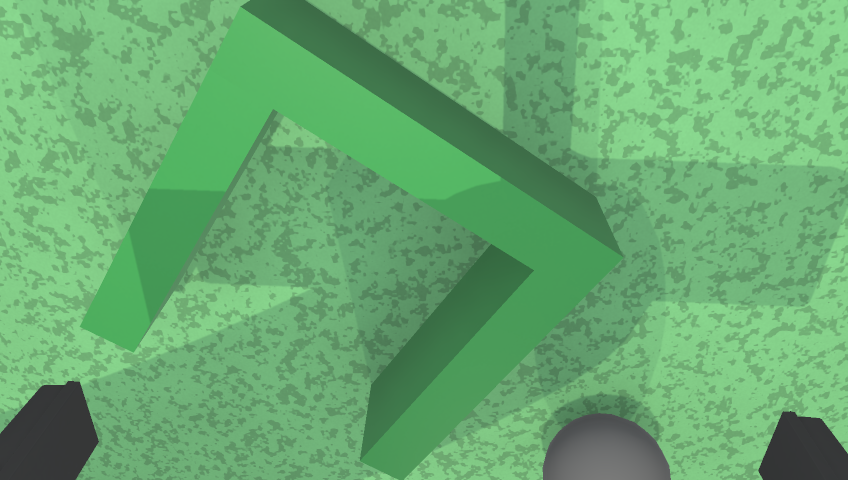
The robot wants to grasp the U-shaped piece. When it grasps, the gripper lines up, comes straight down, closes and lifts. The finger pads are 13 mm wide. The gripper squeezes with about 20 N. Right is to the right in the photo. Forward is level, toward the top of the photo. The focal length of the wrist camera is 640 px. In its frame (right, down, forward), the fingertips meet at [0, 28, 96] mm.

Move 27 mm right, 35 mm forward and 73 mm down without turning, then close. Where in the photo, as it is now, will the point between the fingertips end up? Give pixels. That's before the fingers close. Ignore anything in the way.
[557, 68]

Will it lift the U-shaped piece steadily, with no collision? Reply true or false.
false
